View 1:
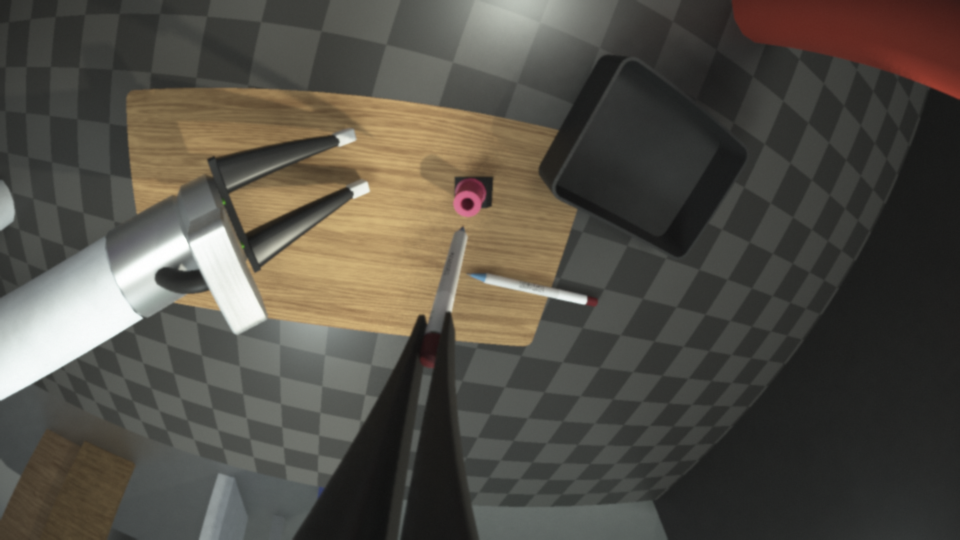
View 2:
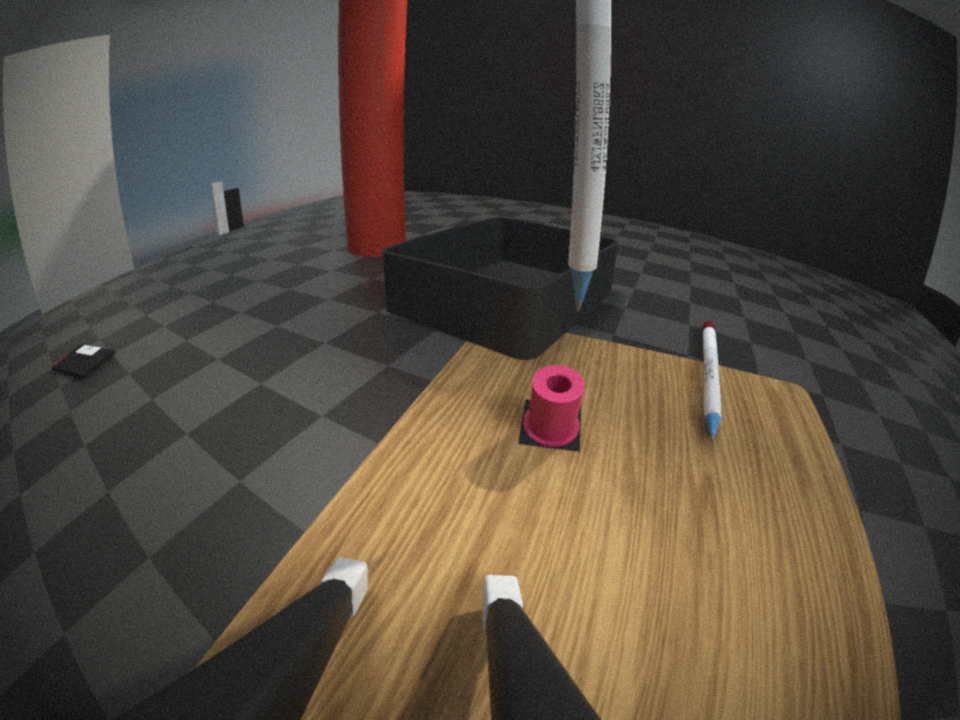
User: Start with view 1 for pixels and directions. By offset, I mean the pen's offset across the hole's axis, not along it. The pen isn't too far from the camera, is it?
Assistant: Yes, it is.
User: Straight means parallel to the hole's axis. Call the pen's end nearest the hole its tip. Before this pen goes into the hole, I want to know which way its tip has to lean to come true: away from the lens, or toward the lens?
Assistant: Toward the lens
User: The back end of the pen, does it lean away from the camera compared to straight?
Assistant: No
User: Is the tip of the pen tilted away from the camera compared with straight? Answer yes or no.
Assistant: yes
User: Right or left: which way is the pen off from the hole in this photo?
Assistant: It's off to the right.
